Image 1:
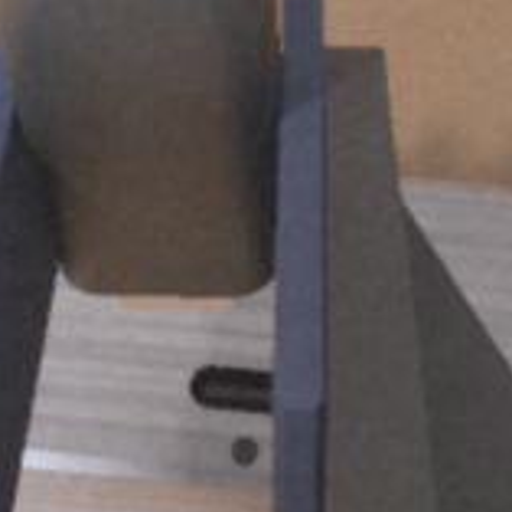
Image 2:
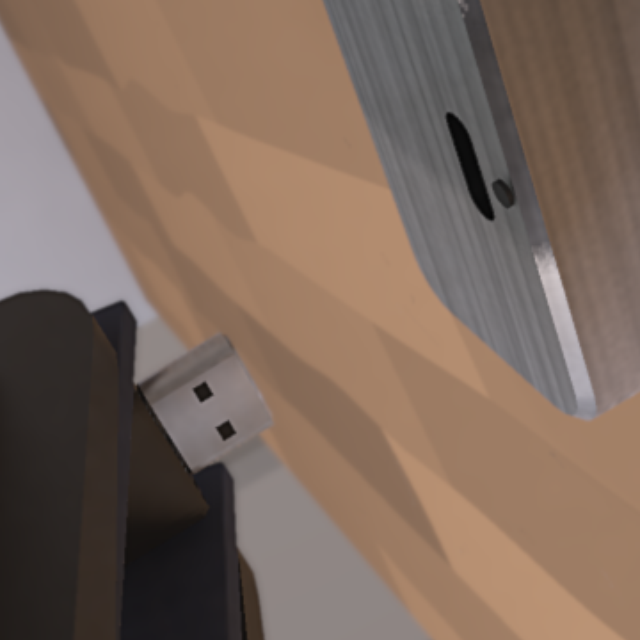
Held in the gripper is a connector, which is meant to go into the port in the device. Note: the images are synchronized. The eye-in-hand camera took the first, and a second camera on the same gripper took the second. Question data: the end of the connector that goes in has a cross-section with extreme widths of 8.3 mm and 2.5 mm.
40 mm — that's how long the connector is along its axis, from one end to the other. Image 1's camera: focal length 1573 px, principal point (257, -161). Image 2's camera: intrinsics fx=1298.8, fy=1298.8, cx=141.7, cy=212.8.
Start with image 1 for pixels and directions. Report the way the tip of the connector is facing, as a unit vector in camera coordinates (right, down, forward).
[0.02, 0.65, 0.76]
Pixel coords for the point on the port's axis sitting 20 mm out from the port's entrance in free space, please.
(261, 278)
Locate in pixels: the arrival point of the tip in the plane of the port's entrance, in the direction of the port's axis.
(177, 404)
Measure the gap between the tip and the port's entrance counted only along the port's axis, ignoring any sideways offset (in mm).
20
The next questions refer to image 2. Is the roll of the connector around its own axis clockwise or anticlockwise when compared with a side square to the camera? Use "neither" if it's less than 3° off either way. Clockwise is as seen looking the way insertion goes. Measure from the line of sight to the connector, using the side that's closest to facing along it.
Clockwise
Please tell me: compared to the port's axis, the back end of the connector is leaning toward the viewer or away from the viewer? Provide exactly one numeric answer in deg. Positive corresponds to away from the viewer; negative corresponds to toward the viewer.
3
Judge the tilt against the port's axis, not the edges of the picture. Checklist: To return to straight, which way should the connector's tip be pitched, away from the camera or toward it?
The tip should be pitched 3° away from the camera.
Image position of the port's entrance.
(470, 167)
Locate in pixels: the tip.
(250, 376)
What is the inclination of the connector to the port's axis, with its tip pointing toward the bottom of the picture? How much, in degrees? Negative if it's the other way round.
-2
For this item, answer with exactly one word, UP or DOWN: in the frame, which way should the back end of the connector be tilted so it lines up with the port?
UP
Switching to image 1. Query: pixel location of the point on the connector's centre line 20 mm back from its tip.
(156, 131)
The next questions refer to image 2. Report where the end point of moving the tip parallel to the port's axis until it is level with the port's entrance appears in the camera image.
(500, 235)
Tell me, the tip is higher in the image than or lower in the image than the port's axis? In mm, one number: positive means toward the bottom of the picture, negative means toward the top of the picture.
5
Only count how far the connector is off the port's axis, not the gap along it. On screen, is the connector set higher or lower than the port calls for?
lower
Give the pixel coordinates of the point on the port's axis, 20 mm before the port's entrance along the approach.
(217, 309)
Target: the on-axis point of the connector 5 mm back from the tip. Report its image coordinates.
(187, 415)
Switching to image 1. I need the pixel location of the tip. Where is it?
(178, 293)
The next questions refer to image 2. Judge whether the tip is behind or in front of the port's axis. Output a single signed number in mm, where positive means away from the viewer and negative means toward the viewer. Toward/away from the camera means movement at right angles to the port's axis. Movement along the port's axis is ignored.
2
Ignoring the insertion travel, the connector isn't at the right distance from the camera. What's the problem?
It's too far from the camera.
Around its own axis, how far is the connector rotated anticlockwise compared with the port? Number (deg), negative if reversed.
3
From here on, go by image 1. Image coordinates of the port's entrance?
(250, 390)
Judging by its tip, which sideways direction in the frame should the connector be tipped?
Left
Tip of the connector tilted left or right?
Right
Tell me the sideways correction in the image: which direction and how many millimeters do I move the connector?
Right, 5 mm
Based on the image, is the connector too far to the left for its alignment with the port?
Yes
